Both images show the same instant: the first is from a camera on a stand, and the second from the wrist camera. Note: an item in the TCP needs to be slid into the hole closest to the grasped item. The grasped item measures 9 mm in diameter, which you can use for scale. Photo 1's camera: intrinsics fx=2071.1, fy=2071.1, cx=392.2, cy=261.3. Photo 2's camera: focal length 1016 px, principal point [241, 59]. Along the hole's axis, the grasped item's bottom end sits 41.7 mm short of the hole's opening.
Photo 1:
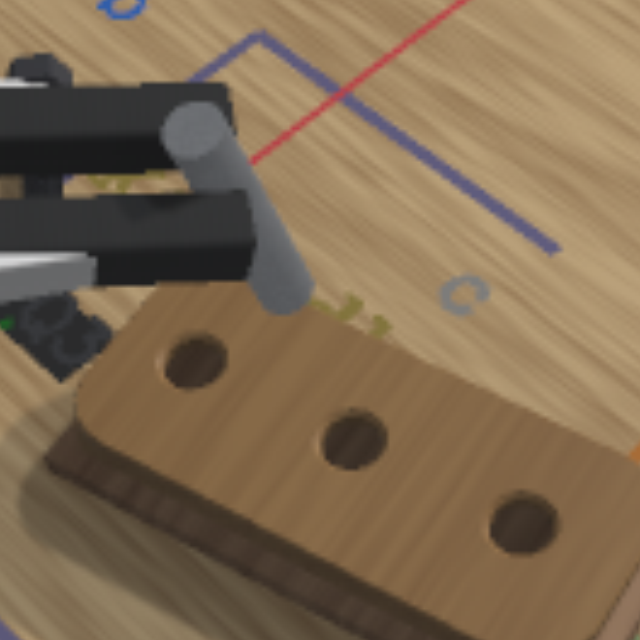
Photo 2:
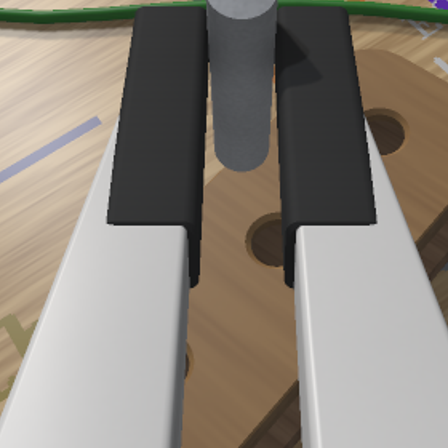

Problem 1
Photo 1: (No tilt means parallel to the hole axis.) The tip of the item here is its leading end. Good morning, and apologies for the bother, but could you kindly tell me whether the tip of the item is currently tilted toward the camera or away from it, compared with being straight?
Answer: Away
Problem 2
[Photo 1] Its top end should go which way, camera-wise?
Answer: Away from the camera.
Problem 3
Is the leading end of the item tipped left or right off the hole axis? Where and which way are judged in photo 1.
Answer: right
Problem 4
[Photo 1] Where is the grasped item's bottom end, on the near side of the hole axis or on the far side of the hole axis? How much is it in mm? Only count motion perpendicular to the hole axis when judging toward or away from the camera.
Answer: far side, 2.3 mm
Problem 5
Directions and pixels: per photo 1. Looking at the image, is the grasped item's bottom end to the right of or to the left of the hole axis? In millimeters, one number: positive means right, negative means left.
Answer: -6.3
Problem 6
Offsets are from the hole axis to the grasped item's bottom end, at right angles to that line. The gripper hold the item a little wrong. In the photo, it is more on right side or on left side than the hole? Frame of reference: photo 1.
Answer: Left side
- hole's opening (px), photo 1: [350, 439]
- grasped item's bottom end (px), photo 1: [285, 289]
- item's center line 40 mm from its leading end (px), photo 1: [208, 155]
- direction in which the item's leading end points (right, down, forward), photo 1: [0.22, 0.48, 0.85]
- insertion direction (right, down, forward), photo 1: [0.07, 0.61, 0.79]
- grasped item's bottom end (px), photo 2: [241, 146]
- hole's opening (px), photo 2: [277, 240]
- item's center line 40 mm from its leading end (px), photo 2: [241, 17]
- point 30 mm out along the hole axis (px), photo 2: [262, 154]
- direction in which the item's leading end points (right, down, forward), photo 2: [0.00, 0.49, 0.87]
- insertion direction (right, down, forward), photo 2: [0.11, 0.64, 0.76]
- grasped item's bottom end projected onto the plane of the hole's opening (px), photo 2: [265, 269]
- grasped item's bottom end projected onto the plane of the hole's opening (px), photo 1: [312, 435]
